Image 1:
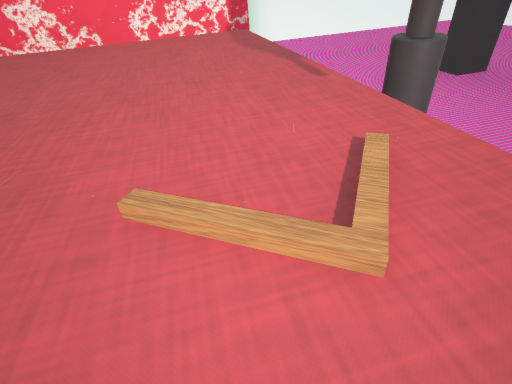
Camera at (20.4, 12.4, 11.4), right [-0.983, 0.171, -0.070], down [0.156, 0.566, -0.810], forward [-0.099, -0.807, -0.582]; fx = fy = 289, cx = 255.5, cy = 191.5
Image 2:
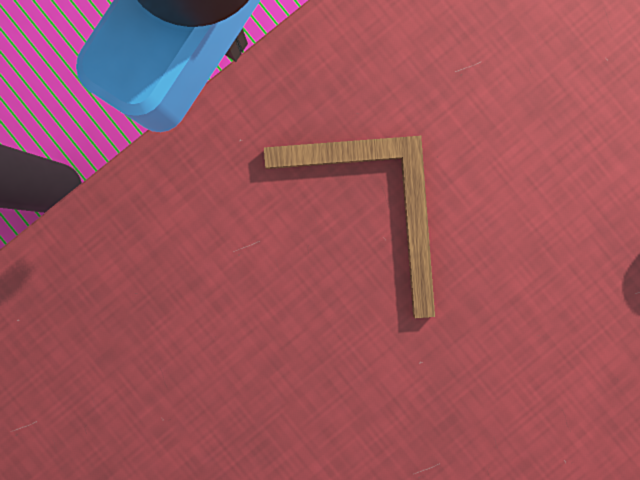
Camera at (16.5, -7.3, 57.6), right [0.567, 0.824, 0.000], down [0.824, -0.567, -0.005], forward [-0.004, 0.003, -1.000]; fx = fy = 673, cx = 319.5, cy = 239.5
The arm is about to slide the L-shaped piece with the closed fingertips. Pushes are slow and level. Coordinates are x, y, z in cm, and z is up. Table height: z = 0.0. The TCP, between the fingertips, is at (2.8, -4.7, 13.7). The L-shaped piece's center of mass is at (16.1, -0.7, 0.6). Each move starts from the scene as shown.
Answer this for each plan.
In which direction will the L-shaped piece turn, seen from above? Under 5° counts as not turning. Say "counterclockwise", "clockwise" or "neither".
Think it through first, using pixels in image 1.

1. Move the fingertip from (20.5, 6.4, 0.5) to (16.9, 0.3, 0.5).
Center of mass: (301, 203)
Path: (246, 334) to (292, 217)
Looking along the push, its line passes 0.2 cm left of the center of mass.
That leaves almost no lever to turn it.
Answer: neither

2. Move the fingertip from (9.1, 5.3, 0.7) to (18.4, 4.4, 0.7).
Center of mass: (301, 203)
Path: (490, 255) to (284, 278)
Looking along the push, its line passes 5.3 cm left of the center of mass.
Pushing on the left turns it clockwise.
Answer: clockwise

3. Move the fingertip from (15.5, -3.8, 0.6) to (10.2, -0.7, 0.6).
Center of mass: (301, 203)
Path: (296, 175) to (394, 188)
Looking along the push, its line passes 2.9 cm left of the center of mass.
Pushing on the left turns it clockwise.
Answer: clockwise

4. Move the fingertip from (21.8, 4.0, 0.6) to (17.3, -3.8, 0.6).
Center of mass: (301, 203)
Path: (208, 287) to (271, 178)
Looking along the push, its line passes 2.6 cm left of the center of mass.
Pushing on the left turns it clockwise.
Answer: clockwise

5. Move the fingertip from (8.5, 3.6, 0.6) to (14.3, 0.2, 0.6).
Center of mass: (301, 203)
Path: (472, 230) to (336, 208)
The line of the push goes through the center of mass.
That leaves almost no lever to turn it.
Answer: neither

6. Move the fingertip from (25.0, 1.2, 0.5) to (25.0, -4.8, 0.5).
Center of mass: (301, 203)
Path: (144, 253) to (157, 189)
Looking along the push, its line passes 8.9 cm left of the center of mass.
Pushing on the left turns it clockwise.
Answer: clockwise
